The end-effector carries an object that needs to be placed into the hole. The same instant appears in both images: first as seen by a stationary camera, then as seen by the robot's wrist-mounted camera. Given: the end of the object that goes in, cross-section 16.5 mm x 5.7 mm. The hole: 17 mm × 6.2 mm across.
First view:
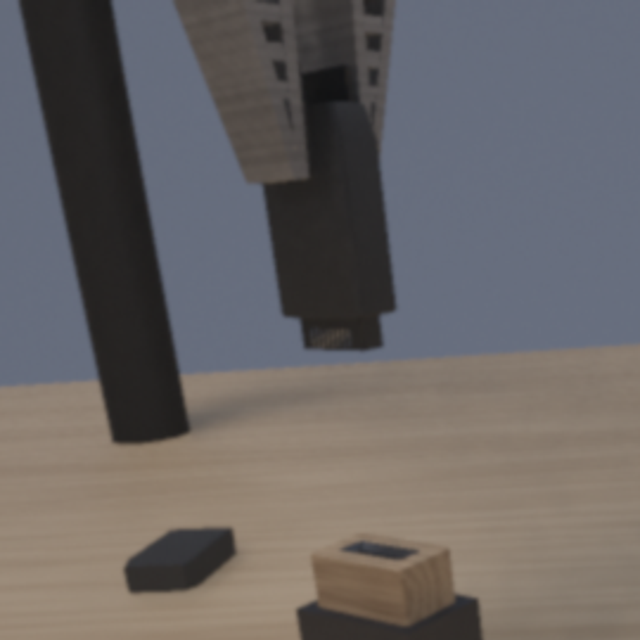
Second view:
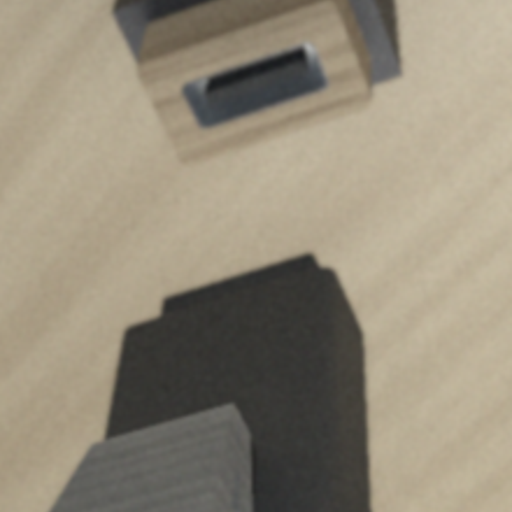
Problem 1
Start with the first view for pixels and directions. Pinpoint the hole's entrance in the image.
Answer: (379, 550)
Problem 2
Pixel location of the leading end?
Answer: (343, 348)
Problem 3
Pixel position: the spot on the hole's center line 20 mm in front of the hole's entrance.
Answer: (366, 454)
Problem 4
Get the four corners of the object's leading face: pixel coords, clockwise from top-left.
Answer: (302, 349), (324, 345), (385, 347), (363, 351)
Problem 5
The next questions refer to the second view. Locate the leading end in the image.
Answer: (246, 295)
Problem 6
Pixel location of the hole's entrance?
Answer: (255, 86)
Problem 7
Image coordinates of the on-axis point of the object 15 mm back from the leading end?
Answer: (240, 390)
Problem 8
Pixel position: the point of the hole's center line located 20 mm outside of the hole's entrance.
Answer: (247, 170)
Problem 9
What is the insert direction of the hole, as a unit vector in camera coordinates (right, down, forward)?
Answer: [-0.01, -0.61, 0.79]
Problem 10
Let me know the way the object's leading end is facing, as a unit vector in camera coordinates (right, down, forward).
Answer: [-0.02, -0.61, 0.79]
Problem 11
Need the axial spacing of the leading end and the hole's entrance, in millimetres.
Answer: 41 mm
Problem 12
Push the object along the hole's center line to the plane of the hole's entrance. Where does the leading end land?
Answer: (262, 101)
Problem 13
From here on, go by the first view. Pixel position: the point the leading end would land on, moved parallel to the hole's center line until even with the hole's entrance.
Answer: (372, 553)
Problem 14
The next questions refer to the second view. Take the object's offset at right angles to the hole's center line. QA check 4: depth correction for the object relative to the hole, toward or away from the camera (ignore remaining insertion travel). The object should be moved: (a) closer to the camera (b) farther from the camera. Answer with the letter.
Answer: a
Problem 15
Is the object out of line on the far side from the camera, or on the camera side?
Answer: On the far side from the camera, 2 mm.
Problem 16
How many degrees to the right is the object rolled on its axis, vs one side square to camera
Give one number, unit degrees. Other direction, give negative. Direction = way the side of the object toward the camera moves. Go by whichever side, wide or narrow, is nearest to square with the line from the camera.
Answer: -26
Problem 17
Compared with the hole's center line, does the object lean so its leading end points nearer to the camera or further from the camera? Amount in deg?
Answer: 0°
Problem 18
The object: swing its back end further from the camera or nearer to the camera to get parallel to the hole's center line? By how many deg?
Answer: 0°
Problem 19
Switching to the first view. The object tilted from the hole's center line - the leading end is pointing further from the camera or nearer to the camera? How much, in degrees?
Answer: 0°
